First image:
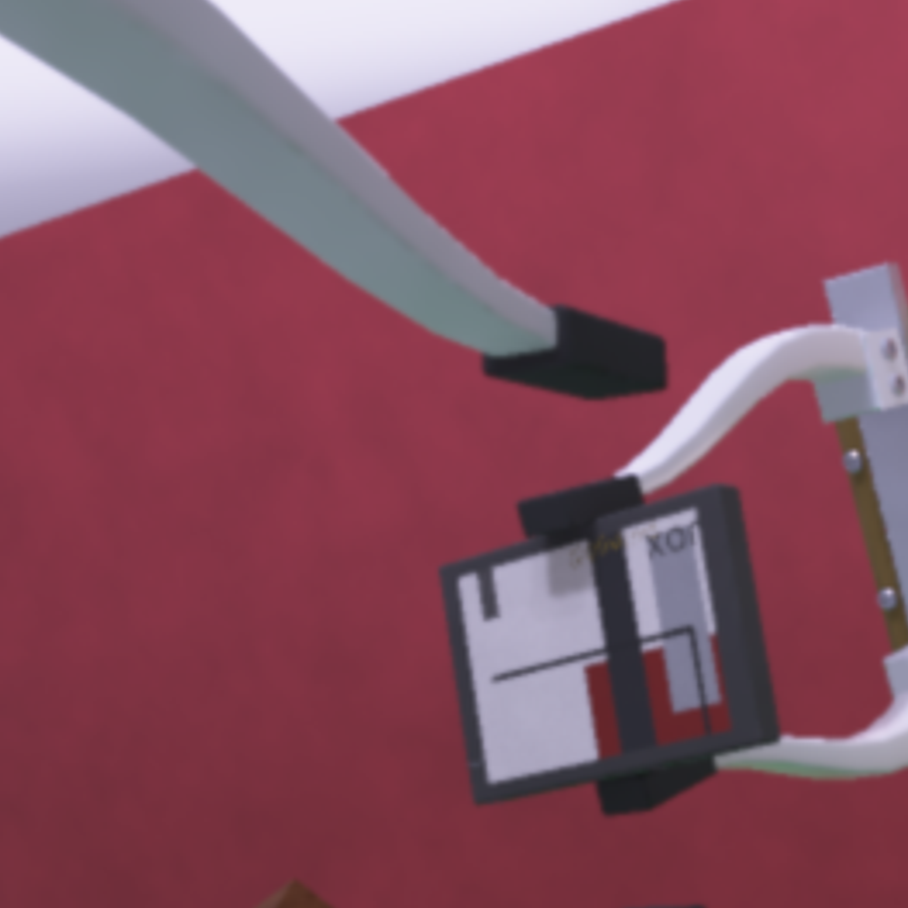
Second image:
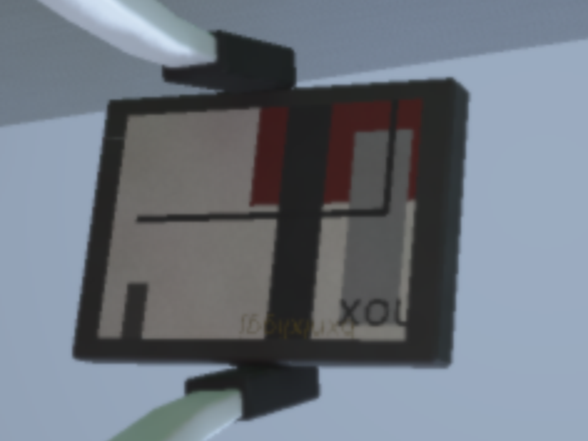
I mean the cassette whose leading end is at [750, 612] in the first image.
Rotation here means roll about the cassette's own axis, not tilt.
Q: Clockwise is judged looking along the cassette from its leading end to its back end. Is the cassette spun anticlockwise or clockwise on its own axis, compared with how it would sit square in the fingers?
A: Clockwise
